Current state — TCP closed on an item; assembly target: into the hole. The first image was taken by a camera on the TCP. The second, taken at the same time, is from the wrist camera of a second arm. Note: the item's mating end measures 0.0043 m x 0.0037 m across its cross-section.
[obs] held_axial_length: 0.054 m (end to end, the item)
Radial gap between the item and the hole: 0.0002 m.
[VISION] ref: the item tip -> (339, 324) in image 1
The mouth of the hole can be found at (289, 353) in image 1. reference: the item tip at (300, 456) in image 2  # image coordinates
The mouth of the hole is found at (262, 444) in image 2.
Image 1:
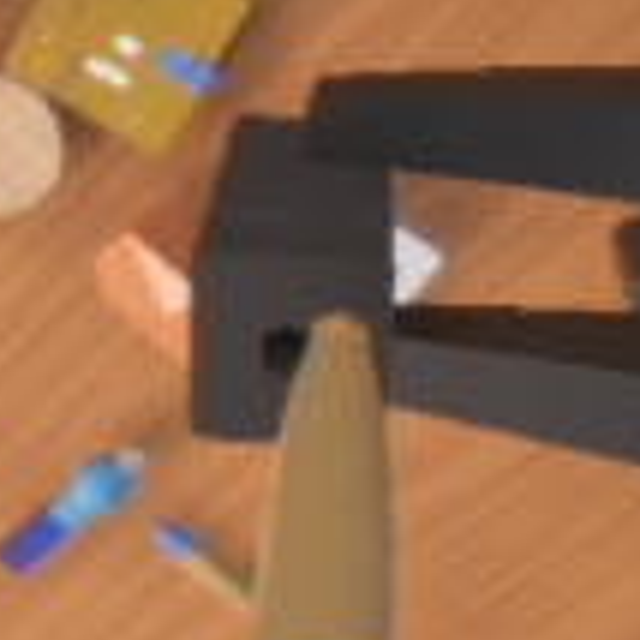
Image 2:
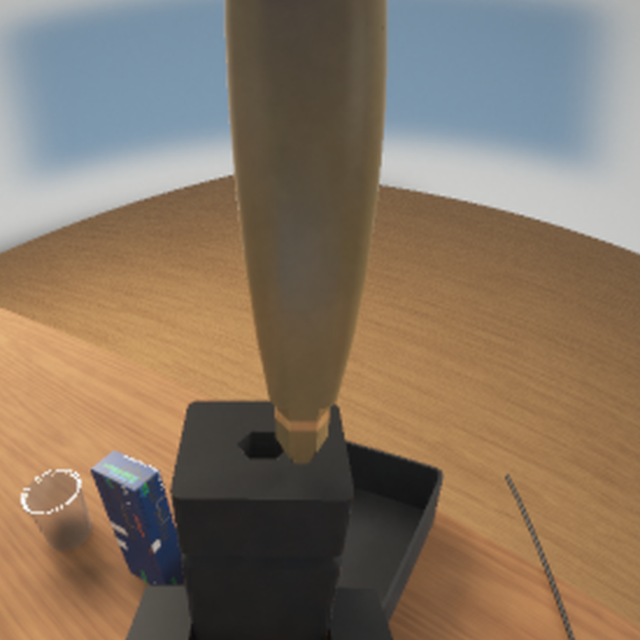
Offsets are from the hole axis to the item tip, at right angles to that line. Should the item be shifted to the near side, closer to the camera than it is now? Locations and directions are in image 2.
No
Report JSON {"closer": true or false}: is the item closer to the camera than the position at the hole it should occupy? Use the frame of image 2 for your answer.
{"closer": true}
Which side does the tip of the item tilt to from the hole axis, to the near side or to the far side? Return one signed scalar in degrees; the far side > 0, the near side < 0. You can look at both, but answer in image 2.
0
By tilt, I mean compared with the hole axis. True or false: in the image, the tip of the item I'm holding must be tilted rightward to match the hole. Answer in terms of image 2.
False
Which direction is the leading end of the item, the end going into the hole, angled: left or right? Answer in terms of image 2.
right
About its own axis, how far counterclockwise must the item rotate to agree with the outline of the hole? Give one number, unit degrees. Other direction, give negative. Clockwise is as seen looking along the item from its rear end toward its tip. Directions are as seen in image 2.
0
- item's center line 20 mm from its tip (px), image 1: (331, 483)
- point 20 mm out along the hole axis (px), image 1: (272, 505)
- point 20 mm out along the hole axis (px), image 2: (265, 222)
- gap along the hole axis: 1 mm
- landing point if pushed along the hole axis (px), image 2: (300, 469)
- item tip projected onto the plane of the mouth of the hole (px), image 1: (340, 315)
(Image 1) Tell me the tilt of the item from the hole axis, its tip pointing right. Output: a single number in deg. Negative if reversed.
0
